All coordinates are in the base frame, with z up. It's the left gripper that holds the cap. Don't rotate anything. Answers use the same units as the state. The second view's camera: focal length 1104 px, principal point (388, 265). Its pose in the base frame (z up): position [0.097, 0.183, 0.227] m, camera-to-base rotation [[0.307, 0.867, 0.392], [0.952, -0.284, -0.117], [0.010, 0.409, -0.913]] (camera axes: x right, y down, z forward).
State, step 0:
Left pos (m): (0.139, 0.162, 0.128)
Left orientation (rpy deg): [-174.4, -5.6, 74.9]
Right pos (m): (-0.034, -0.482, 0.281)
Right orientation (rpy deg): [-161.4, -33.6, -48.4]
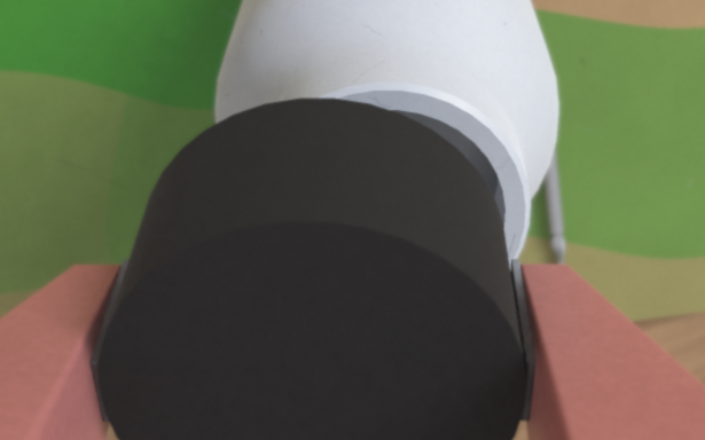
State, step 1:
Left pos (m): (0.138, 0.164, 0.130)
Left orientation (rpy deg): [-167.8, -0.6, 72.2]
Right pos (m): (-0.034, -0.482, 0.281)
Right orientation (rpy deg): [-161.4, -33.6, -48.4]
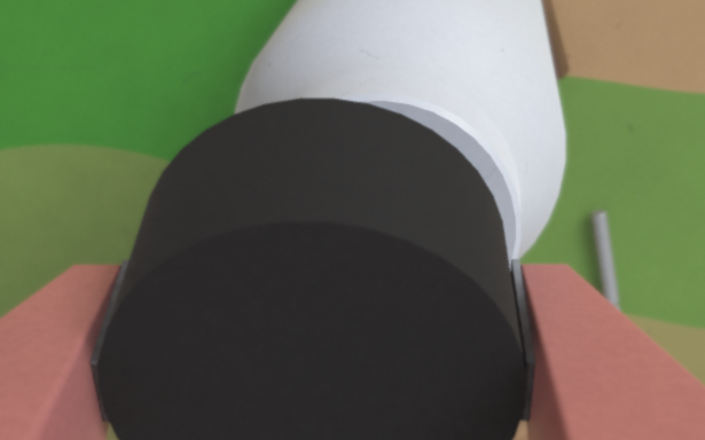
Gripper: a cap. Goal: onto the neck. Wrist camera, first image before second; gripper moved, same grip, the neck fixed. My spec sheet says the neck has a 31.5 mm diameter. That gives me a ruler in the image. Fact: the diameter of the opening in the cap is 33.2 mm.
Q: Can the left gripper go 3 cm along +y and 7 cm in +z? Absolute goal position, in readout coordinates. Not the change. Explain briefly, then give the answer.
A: Now at (0.138, 0.164, 0.130)
Move by (0.000, 0.030, 0.070)
x: 0.138 + 0.000 = 0.138
y: 0.164 + 0.030 = 0.194
z: 0.130 + 0.070 = 0.200
Answer: (0.138, 0.194, 0.200)
